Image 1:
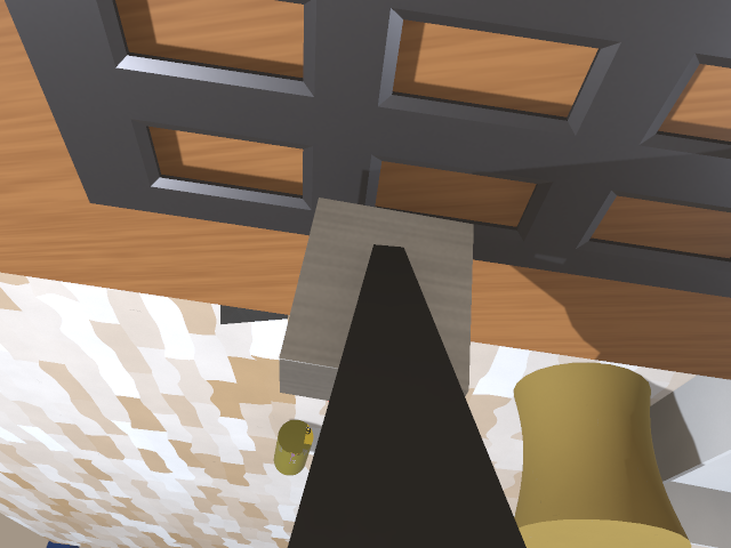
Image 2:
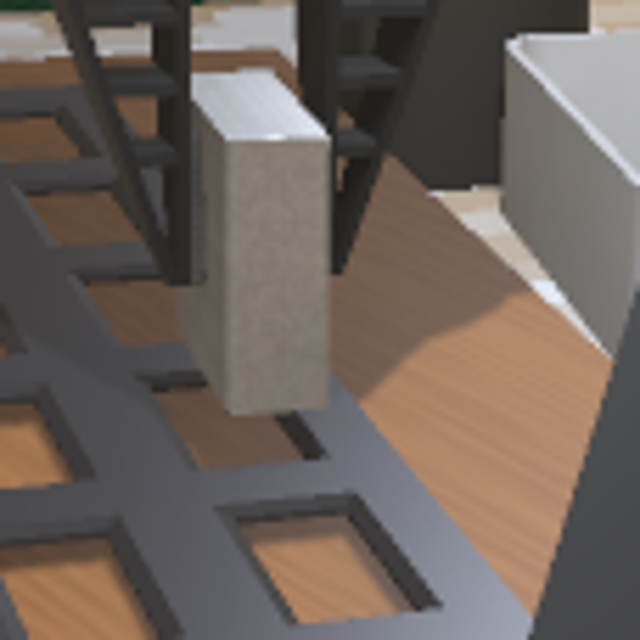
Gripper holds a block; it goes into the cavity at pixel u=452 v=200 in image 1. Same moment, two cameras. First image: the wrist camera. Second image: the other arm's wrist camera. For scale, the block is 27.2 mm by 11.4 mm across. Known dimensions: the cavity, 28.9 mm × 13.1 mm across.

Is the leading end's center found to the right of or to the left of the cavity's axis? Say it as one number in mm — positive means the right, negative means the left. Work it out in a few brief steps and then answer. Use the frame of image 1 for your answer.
Leading end at (391, 231), cavity at (452, 200)
Gap along the axis ≈ 9.7 mm
Pushed straight in, it lands at (396, 193)
Its miss has a component of 56.8 px to the left
Scale that way ≈ 5.27 px/mm
Offset = 56.8 / 5.27 = 10.8 mm
So: -10.8
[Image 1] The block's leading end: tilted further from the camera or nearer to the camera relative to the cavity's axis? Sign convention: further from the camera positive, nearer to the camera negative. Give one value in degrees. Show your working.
Leading end at (391, 231)
10 mm back along its center line: (385, 275)
If it were straight, that would be at (386, 275)
The difference has a component of 0.1 px nearer to the camera
At about 3.48 px/mm, that's 0.1 / 3.48 = 0.0 mm
Its rear end leans asin(0.0 / 10) = 0° that way
So: 0
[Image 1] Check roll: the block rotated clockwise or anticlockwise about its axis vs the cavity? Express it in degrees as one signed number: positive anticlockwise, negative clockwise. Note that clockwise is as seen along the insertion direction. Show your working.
Across its leading end, its midline runs from (317, 218) to (465, 244)
Matched to the cavity, that would run from (317, 219) to (465, 243)
So it's rolled about 1° clockwise
So: -1
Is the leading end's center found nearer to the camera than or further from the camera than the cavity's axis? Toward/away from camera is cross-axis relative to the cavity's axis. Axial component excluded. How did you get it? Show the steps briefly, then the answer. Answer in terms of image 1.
Image 1: leading end at (391, 231), cavity at (452, 200)
Image 2: leading end at (250, 369), cavity at (226, 415)
Let g be the gap along the axis, d the offset away from image 1's camera, and s the offset to the right in image 1
s ≈ -10.8 mm
In image 1 it looks 5.8 mm out along the axis: 0.72 g + 0.69 d + 0.05 s = 5.8
In image 2 it looks 2.8 mm across the axis (right is positive): 0.94 d - 0.35 s = 2.8
Solving: g = 9.8 mm, d = -1.0 mm
So: nearer
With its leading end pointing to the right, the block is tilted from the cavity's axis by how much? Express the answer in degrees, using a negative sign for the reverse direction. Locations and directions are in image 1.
1
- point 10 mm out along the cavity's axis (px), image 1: (450, 241)
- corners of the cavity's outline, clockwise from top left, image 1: (381, 164), (538, 187), (517, 233), (374, 212)
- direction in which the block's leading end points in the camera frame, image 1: [0.13, -0.79, 0.59]
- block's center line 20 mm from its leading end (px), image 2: (249, 205)
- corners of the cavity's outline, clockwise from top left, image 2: (148, 379), (249, 370), (310, 453), (202, 463)
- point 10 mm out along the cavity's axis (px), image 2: (226, 337)
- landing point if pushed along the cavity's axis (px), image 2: (250, 446)
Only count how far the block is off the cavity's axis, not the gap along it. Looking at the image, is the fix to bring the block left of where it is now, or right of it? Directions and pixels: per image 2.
The fix is to bring it left.
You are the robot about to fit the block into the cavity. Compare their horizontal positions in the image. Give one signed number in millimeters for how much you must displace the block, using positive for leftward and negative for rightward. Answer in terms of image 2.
+2.8 mm
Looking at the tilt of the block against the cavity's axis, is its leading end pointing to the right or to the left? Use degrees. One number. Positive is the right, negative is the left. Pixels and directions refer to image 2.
0
